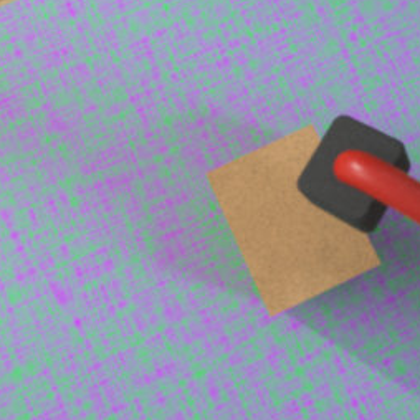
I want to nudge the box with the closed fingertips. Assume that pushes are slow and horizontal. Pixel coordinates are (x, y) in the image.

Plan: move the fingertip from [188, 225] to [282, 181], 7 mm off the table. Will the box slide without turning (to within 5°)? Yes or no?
No
